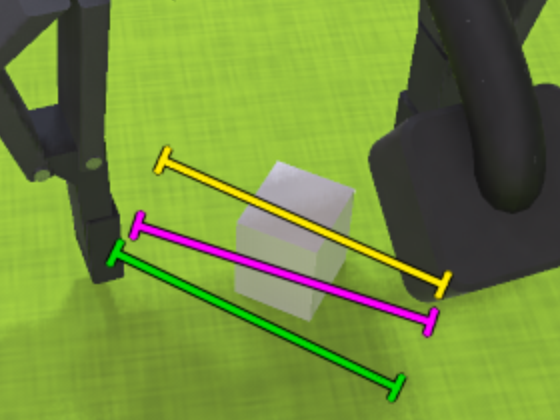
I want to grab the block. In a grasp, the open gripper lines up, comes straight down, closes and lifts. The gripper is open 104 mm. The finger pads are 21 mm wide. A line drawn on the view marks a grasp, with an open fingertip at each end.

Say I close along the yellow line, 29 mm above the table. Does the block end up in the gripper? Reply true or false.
true
